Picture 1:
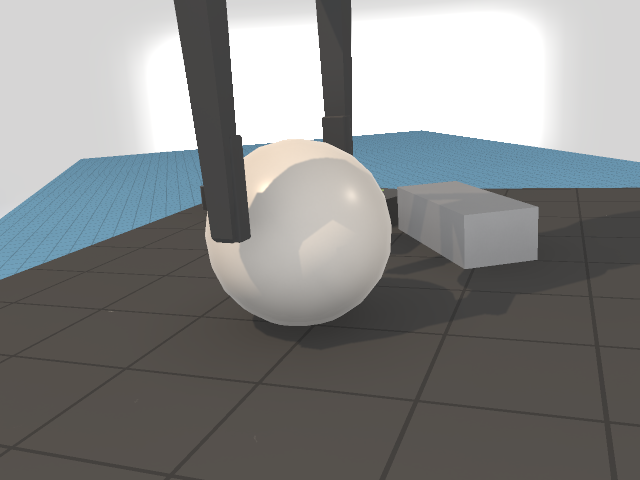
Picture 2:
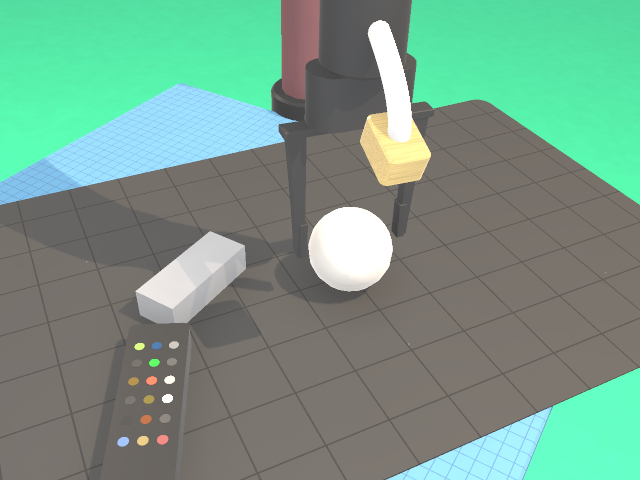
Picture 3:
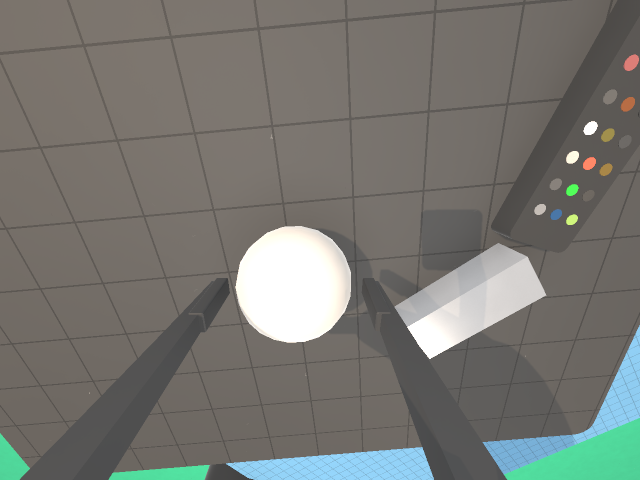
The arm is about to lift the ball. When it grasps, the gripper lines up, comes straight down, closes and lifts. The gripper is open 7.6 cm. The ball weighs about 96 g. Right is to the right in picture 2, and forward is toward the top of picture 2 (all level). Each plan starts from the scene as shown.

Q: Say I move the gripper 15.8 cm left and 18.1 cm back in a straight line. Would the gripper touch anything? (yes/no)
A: yes

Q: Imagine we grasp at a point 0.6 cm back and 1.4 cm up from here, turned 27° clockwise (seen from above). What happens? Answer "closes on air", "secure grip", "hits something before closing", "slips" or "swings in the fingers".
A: slips

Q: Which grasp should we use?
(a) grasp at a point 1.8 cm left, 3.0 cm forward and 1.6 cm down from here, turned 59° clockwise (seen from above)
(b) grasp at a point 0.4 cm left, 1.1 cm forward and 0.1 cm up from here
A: (b)

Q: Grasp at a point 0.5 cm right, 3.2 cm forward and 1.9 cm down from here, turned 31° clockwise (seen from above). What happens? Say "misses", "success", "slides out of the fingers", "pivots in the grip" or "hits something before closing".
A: slides out of the fingers

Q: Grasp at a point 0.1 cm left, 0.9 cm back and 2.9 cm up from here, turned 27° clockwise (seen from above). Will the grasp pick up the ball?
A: No.

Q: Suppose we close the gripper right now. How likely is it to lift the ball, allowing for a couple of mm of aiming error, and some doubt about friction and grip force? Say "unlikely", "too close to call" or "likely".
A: likely
